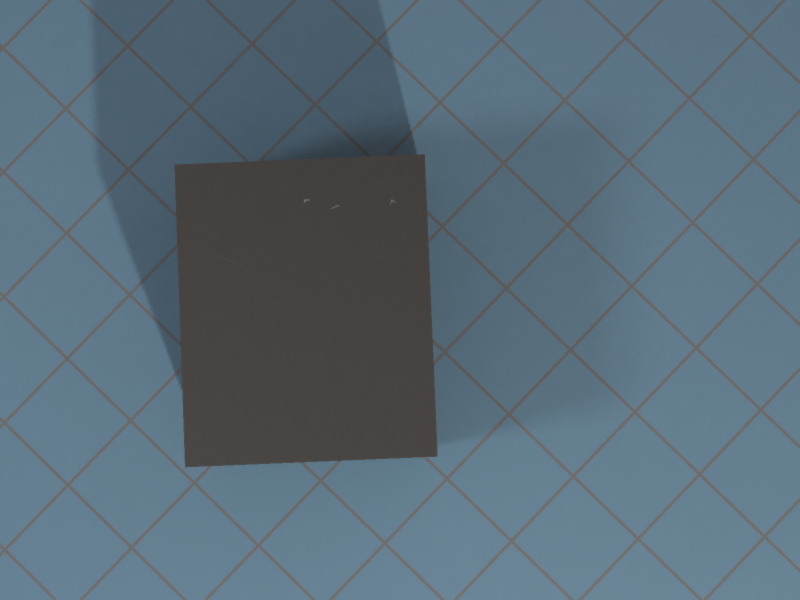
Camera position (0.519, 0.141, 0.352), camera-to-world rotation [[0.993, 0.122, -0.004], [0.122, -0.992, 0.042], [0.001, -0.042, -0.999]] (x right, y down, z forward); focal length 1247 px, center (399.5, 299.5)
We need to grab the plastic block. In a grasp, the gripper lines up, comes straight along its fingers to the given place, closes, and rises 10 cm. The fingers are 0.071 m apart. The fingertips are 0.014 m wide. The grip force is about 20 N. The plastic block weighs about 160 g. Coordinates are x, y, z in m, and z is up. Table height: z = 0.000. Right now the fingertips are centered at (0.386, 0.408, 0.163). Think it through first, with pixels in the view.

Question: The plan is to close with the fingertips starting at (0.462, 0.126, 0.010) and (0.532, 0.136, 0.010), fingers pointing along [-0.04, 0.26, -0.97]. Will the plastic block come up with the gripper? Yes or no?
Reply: Open fingertips: (185, 380) and (443, 376)
Their height above the table: 0.010 m
Way in: clear.
The fingers overlap it by 0.029 m from their tips.
Width at the pads: 0.063 m
Once gripped, the pads press on it head-on.
Weight: about 160 g
Center of mass: (310, 312)
The pads can hold that.
Answer: Yes
